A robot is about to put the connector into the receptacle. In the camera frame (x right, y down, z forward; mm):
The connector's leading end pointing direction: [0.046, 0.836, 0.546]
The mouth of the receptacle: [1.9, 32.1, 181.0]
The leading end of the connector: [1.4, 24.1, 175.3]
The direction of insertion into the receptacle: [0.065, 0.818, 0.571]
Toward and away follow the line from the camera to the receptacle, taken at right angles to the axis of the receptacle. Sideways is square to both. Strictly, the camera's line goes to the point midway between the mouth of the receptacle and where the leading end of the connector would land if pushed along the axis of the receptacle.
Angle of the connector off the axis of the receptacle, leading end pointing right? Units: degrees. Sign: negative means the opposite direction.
-1.2

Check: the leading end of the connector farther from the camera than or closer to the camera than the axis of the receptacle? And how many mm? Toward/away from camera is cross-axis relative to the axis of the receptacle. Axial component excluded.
0 mm

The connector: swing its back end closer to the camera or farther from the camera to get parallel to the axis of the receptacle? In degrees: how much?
1.7 degrees closer
